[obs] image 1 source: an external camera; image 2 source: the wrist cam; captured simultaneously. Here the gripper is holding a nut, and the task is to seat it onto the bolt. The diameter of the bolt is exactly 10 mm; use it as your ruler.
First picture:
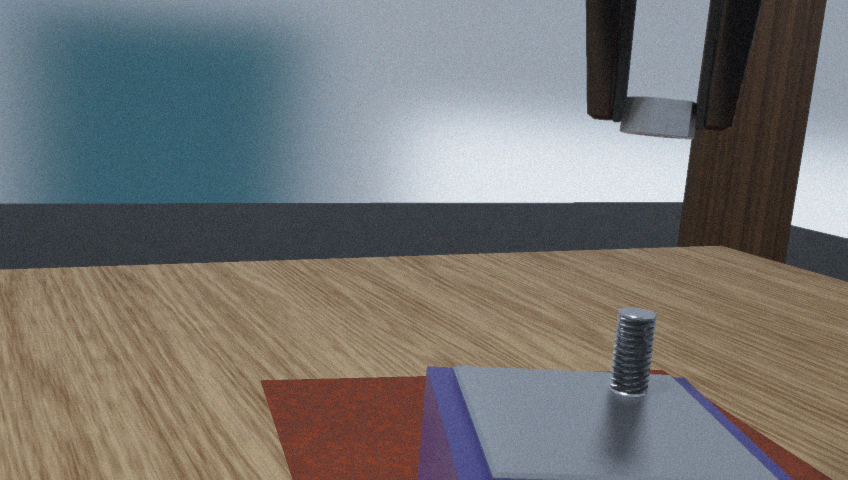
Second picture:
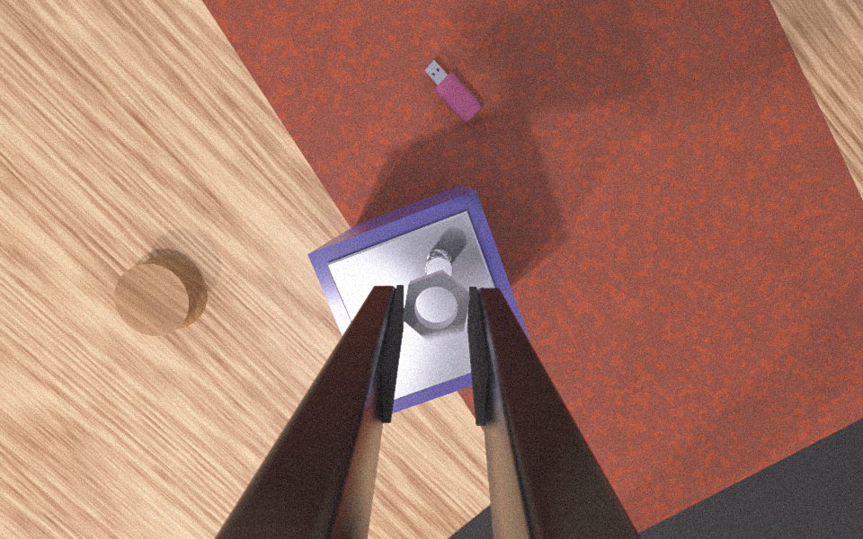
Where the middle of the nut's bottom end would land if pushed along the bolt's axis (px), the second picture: [436, 271]
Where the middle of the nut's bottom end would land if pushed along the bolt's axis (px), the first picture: [634, 312]
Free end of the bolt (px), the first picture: [637, 312]
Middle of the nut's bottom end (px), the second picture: [436, 302]
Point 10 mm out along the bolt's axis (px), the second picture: [439, 275]
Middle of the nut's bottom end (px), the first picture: [656, 135]
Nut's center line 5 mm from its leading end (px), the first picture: [659, 115]
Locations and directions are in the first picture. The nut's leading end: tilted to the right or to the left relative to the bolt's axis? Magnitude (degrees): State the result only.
0°
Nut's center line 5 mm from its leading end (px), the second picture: [436, 305]
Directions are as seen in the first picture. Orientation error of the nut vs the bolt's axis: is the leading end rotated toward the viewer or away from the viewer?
Toward
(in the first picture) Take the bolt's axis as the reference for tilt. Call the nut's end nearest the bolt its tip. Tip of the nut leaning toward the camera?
Yes
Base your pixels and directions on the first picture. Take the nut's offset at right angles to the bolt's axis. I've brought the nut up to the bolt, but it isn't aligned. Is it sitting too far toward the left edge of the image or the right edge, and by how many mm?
The left edge, 1 mm
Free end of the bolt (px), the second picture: [439, 270]
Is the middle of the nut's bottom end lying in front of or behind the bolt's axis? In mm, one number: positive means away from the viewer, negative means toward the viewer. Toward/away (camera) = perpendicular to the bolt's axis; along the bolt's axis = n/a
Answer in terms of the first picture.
-1
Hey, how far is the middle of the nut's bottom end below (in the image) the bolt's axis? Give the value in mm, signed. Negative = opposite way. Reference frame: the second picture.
1
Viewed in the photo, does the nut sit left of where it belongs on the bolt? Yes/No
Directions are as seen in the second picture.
Yes
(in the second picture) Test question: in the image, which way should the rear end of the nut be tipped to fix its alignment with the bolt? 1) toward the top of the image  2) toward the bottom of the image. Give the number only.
2
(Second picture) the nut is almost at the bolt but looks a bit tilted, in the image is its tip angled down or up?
its tip is angled down.
